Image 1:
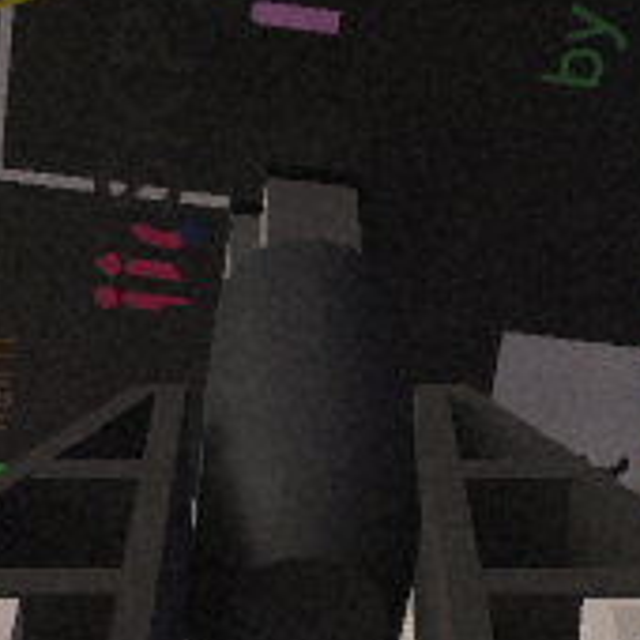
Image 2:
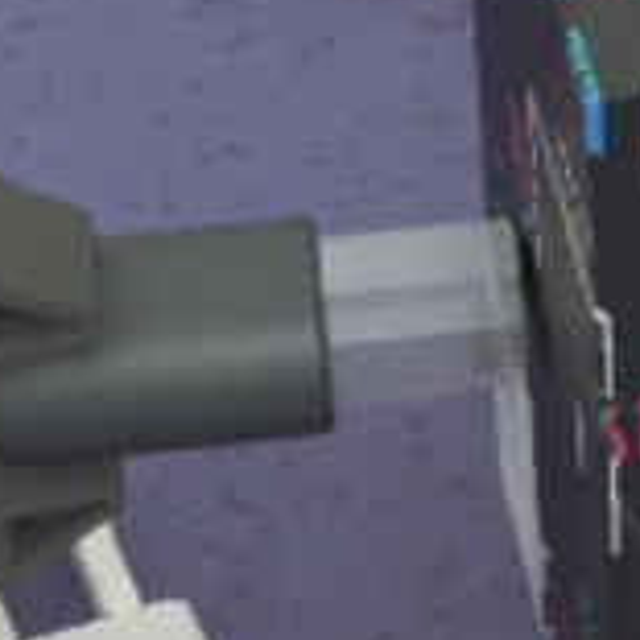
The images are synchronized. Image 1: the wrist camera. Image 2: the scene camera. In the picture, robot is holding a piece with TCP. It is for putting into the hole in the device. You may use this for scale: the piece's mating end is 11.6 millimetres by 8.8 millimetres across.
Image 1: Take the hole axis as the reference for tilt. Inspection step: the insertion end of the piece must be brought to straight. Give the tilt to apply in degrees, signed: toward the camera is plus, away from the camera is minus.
-5.7°
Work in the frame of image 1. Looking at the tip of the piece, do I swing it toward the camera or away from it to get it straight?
Away
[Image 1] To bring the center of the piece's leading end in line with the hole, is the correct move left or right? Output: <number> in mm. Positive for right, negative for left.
0
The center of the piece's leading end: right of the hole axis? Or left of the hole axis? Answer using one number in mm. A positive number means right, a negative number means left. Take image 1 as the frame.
0
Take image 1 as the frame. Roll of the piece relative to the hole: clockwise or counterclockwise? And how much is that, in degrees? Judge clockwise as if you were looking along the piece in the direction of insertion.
0.0 deg
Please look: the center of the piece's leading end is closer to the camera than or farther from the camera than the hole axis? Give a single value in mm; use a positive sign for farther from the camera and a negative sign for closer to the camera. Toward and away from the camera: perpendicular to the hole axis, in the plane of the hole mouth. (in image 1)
0
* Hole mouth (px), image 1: (305, 245)
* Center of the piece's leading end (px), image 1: (301, 249)
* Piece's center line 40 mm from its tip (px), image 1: (301, 598)
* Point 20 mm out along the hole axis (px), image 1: (306, 361)
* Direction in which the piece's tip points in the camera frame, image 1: [0.00, -0.44, 0.90]
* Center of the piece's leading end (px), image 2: (521, 301)
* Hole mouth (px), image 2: (535, 302)
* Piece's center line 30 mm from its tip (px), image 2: (126, 344)
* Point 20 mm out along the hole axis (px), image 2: (275, 346)
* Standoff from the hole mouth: 1 mm
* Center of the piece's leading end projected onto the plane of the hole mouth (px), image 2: (535, 299)
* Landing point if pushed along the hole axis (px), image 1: (301, 244)
